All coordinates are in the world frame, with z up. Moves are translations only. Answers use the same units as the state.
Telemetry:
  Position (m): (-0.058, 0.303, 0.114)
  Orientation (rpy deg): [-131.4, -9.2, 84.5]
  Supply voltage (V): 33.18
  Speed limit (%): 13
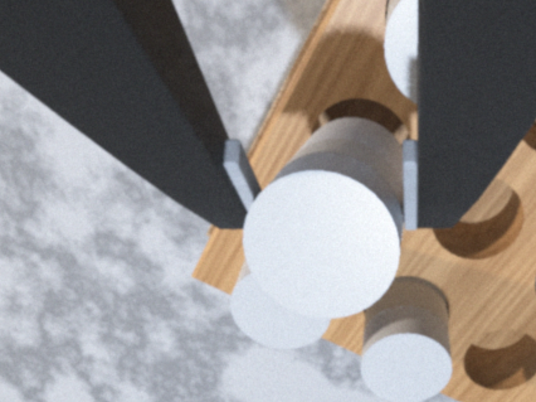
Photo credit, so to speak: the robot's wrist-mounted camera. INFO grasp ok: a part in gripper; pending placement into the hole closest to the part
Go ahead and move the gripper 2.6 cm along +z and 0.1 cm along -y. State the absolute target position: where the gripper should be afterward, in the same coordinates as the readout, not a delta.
(-0.058, 0.302, 0.140)
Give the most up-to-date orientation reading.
[-131.4, -9.2, 84.5]
